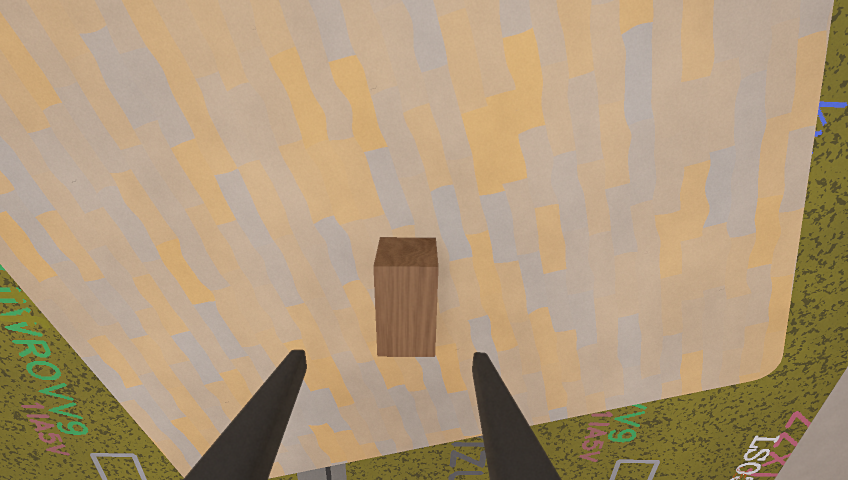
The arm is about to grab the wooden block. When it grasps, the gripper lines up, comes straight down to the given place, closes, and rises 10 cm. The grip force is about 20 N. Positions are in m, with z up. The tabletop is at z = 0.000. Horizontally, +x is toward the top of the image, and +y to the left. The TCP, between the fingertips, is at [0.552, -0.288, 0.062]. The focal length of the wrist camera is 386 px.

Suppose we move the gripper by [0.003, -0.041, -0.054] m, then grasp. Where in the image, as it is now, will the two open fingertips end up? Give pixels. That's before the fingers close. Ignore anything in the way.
[407, 284] and [536, 286]

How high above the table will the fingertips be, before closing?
0.008 m

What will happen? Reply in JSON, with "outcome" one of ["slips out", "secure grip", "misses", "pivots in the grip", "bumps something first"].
{"outcome": "bumps something first"}

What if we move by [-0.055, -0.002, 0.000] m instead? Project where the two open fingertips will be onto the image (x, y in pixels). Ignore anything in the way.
[326, 448] and [471, 450]

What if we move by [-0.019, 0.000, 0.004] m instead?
[309, 399] and [471, 401]

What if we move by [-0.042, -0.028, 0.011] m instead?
[376, 450] and [534, 452]

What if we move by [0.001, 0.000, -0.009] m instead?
[311, 344] and [470, 346]

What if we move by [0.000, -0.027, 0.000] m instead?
[369, 358] and [535, 361]

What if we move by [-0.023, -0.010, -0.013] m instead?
[341, 377] and [488, 379]

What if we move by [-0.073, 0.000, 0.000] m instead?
[325, 472] and [464, 473]

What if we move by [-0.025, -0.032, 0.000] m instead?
[384, 401] and [540, 403]
